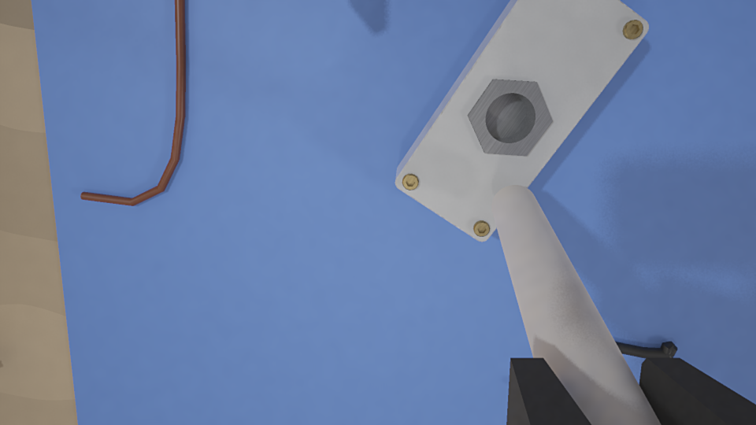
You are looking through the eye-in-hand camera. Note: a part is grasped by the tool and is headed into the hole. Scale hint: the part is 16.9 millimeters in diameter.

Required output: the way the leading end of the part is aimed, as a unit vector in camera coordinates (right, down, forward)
[0.10, -0.36, 0.93]

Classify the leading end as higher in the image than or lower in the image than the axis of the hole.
Lower

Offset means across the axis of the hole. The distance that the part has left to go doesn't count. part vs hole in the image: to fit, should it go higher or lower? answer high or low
high

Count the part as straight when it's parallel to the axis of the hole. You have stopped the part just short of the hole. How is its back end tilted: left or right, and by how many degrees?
Left, 3°

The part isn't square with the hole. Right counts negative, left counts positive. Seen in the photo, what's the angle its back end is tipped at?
3°

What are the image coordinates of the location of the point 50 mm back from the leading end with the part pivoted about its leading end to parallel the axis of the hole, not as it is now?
(551, 252)

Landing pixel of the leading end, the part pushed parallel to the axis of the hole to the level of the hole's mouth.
(508, 198)

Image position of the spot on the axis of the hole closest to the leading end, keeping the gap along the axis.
(516, 120)

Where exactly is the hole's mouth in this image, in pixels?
(510, 118)

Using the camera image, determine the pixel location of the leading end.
(513, 205)

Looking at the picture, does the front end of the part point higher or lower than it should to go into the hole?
higher

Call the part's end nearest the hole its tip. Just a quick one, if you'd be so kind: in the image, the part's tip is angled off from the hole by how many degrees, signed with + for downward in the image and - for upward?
-6°

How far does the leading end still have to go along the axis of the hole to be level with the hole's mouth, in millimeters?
Can't tell exactly from nearly end-on: roughly 0 to 17 mm. A look from the side would help.

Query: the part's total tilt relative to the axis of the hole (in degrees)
7°
